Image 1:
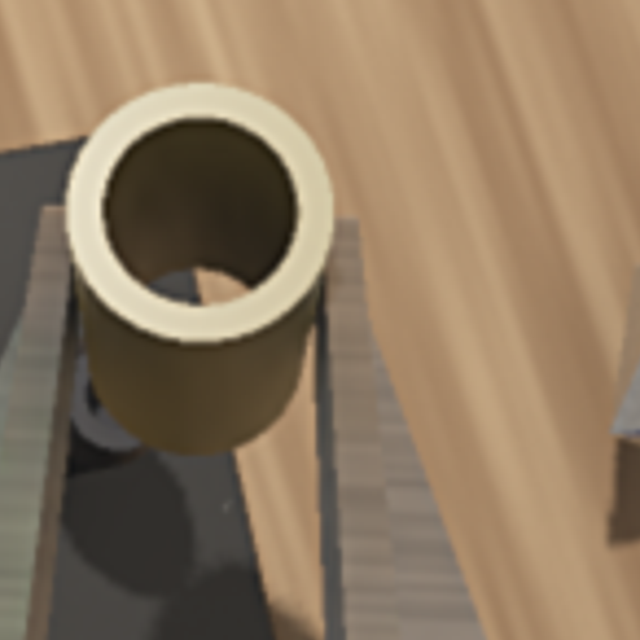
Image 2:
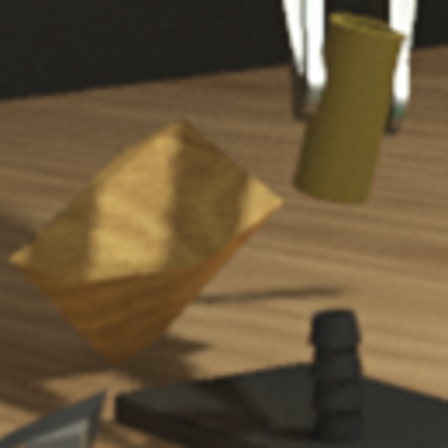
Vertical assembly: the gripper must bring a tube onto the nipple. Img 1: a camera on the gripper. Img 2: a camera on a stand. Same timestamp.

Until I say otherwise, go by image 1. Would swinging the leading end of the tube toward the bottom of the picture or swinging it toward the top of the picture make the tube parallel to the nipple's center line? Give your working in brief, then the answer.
Leading end at (195, 348)
30 mm back along its center line: (199, 219)
If it were straight, that would be at (332, 298)
The difference has a component of 78.0 px toward the top of the picture
At about 18.56 px/mm, that's 78.0 / 18.56 = 4.2 mm
Its back end leans asin(4.2 / 30) = 8° that way, so its leading end points toward the bottom of the picture
Answer: up
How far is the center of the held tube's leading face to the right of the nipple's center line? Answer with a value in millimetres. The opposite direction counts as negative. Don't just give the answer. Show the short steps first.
Leading end at (195, 348), nipple at (119, 394)
Gap along the axis ≈ 22.0 mm
Pushed straight on, it lands at (121, 376)
Its miss has a component of 2.3 px right
Scale that way ≈ 13.33 px/mm
Offset = 2.3 / 13.33 = 0.2 mm
Answer: 0.2
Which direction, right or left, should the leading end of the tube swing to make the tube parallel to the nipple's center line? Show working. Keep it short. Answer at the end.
Leading end at (195, 348)
30 mm back along its center line: (199, 219)
If it were straight, that would be at (332, 298)
The difference has a component of 126.2 px left
At about 17.96 px/mm, that's 126.2 / 17.96 = 7.0 mm
Its back end leans asin(7.0 / 30) = 13° that way, so its leading end points right
Answer: left
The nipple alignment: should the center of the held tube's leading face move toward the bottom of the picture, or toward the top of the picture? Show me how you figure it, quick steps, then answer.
Leading end at (195, 348), nipple at (119, 394)
Gap along the axis ≈ 22.0 mm
Pushed straight on, it lands at (121, 376)
Its miss has a component of 18.7 px toward the top of the picture
Scale that way ≈ 13.76 px/mm
Offset = 18.7 / 13.76 = 1.4 mm
Answer: down
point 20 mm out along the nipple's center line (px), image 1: (185, 372)
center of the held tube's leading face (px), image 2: (329, 194)
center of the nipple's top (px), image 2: (333, 312)
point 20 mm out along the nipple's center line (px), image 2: (328, 204)
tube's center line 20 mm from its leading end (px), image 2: (354, 88)
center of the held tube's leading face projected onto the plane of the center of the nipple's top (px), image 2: (335, 313)
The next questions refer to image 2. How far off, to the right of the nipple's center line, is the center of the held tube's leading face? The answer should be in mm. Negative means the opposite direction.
0.3
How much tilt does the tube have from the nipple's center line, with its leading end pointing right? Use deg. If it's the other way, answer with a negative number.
-15
